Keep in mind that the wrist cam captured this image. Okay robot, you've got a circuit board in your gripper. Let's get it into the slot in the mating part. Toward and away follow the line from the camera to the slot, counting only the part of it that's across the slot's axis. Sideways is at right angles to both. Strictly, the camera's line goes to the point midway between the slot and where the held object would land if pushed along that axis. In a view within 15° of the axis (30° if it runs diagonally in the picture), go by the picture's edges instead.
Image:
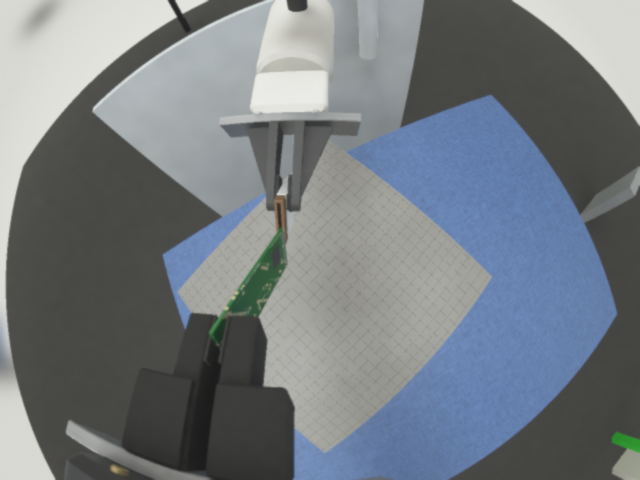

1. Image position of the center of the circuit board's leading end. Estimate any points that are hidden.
(284, 246)
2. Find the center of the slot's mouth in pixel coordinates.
(280, 223)
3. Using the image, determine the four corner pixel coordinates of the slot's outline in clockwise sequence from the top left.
(276, 202), (280, 202), (283, 242), (279, 242)
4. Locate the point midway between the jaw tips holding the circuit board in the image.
(229, 328)
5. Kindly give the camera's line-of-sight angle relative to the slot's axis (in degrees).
30°
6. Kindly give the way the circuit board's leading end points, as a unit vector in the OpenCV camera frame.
[0.26, -0.55, 0.79]
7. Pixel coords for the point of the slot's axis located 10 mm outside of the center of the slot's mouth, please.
(276, 232)
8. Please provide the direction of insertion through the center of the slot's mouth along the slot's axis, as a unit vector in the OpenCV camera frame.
[0.05, -0.52, 0.85]
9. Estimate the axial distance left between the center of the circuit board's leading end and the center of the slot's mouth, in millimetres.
8.0 mm
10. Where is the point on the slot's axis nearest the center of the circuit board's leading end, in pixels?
(277, 230)
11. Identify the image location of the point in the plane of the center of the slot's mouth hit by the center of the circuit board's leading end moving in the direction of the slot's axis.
(287, 238)
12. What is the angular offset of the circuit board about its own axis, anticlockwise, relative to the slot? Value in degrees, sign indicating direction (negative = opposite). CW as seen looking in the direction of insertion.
1
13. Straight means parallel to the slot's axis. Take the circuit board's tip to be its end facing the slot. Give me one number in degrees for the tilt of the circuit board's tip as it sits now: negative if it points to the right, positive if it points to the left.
-10°
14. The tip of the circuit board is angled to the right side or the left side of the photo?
It is angled to the right side.
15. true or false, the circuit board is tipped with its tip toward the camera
true
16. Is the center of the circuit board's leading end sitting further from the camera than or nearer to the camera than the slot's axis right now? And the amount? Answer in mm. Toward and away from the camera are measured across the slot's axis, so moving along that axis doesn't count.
further, 7.7 mm
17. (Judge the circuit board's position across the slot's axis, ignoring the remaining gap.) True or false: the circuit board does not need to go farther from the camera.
True
